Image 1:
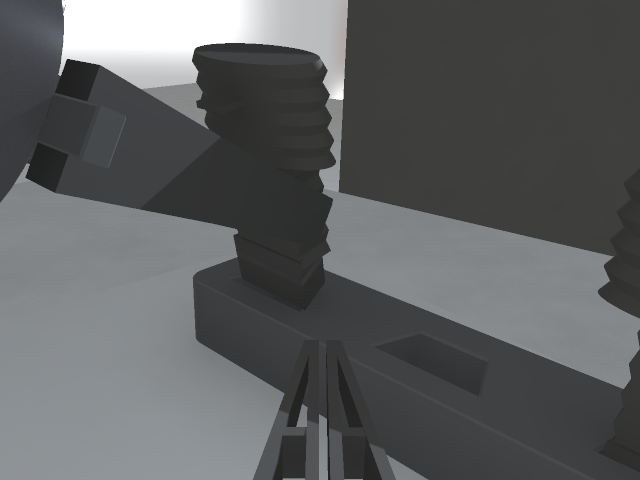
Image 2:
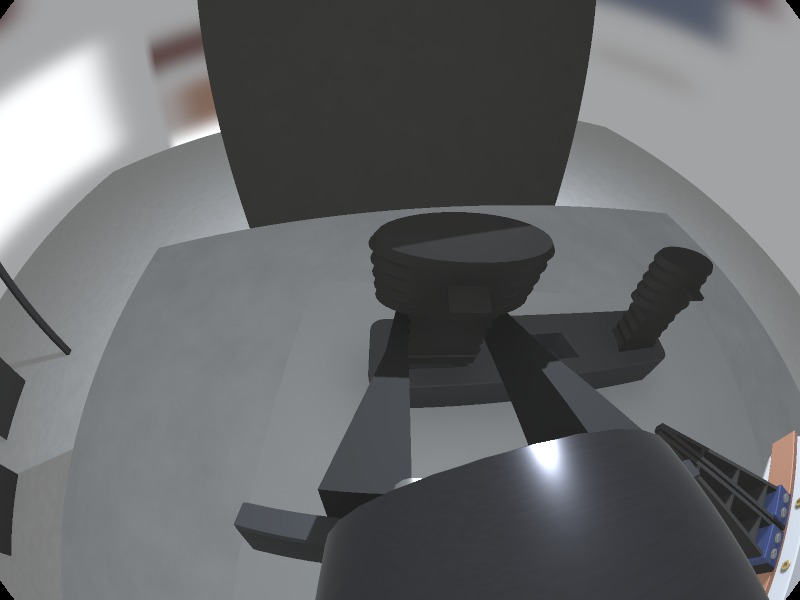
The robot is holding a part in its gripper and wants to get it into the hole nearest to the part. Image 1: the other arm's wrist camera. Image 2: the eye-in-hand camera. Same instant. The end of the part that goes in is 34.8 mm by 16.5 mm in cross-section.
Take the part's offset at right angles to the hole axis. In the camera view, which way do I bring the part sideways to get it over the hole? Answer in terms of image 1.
To the left
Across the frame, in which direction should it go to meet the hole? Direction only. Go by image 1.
left
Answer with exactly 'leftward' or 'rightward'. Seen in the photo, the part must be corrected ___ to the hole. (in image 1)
leftward
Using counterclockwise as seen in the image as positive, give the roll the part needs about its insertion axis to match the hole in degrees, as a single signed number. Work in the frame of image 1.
2
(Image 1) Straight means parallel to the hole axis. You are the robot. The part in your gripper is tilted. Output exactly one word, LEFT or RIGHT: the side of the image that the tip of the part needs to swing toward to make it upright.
LEFT
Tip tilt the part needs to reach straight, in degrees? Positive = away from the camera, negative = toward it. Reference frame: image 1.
-8°
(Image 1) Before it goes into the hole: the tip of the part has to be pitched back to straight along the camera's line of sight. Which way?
Toward the lens
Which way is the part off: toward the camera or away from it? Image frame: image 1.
Toward the camera, 3 mm.
